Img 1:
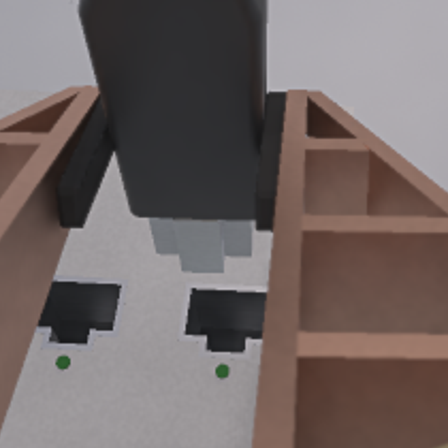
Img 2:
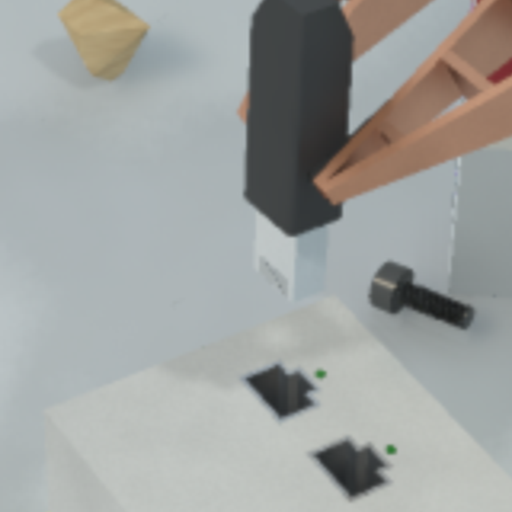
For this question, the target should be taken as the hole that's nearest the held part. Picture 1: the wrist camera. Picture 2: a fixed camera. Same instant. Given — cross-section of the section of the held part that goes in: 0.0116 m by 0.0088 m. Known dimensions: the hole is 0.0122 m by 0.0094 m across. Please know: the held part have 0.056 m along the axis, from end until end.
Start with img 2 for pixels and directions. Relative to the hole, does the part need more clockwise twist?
Yes.
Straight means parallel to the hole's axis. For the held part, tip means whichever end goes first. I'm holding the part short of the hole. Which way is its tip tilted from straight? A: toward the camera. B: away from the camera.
A
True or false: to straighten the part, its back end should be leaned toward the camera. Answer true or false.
true
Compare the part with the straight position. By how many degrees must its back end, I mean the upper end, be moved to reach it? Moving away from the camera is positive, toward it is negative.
-4°
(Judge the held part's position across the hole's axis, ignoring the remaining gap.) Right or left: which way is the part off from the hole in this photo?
It's off to the right.
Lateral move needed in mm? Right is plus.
-0.9 mm
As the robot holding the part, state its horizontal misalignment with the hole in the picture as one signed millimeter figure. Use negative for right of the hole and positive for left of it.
-0.9 mm
